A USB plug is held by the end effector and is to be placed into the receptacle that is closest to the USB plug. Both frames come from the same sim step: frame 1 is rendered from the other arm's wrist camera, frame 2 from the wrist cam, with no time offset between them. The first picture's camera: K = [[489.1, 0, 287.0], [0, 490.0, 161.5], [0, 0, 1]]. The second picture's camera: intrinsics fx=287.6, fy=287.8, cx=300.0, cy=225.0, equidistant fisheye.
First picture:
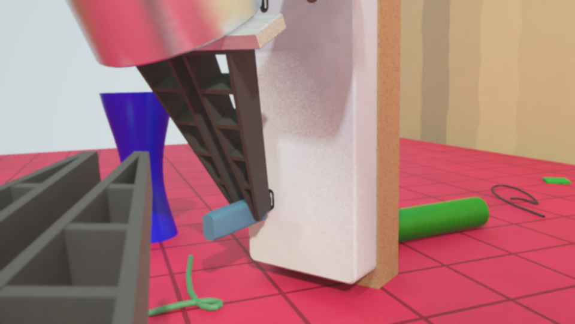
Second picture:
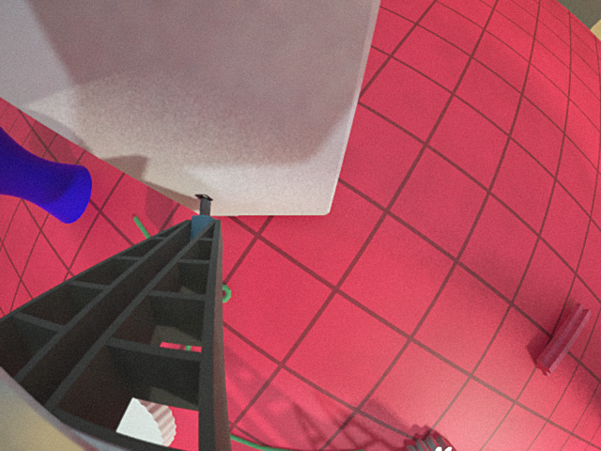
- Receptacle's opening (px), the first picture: (270, 199)
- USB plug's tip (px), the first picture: (269, 203)
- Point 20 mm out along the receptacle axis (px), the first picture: (244, 207)
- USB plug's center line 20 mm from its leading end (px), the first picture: (244, 213)
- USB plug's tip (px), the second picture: (206, 199)
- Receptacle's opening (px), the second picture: (204, 197)
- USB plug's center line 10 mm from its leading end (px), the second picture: (204, 224)
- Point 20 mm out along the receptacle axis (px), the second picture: (200, 248)
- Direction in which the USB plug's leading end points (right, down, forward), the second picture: [0.03, -0.99, 0.11]
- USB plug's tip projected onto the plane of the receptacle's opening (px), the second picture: (206, 198)
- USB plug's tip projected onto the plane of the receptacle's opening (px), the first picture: (270, 203)

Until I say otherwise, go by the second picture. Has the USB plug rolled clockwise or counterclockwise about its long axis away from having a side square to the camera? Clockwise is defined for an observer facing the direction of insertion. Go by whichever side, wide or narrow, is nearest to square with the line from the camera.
Counterclockwise

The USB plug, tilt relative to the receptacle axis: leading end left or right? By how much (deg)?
0°

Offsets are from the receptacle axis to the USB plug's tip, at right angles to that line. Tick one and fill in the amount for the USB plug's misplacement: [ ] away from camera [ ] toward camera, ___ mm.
Away from camera, 1.9 mm

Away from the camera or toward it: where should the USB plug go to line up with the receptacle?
Toward it

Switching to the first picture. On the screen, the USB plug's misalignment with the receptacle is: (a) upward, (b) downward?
(b) downward
